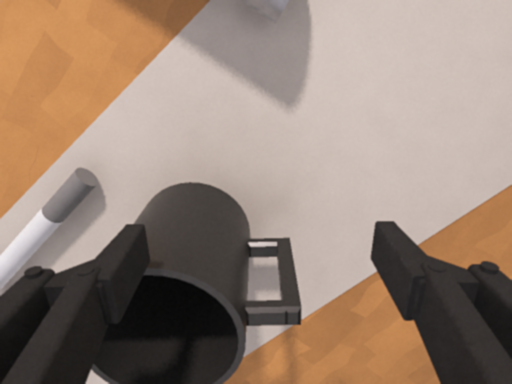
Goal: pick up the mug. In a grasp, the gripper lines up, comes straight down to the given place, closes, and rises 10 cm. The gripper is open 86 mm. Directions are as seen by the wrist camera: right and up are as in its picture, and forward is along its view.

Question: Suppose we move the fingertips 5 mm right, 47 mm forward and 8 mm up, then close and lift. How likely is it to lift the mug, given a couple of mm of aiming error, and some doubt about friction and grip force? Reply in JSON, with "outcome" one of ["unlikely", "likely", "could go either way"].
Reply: {"outcome": "unlikely"}

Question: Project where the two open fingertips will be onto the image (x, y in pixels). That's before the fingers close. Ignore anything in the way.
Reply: [186, 213] and [350, 211]

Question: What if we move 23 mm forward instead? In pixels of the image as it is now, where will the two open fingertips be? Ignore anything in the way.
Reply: [164, 235] and [354, 233]

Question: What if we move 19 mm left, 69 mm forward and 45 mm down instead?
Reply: [152, 301] and [299, 300]

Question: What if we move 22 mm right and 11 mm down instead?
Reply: [204, 272] and [429, 270]

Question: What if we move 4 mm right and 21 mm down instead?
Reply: [158, 296] and [382, 294]
